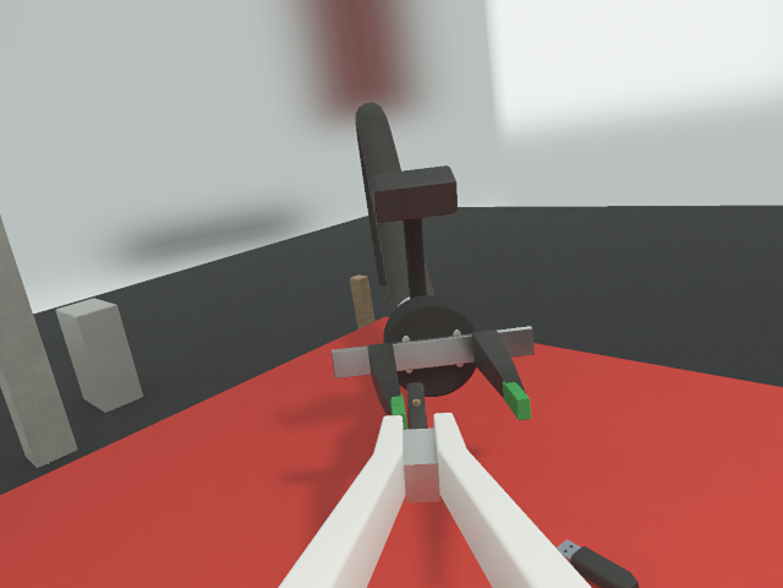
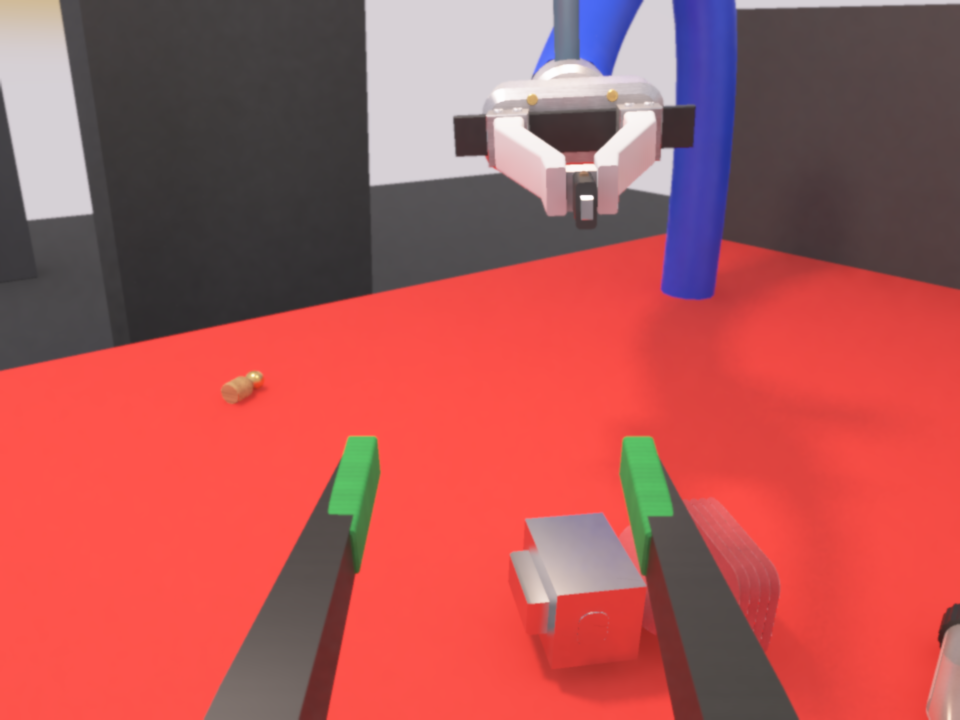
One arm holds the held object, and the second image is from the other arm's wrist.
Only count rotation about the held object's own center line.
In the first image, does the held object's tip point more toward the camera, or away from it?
away

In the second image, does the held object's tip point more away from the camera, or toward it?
toward

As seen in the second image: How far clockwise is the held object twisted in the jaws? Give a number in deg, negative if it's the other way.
0
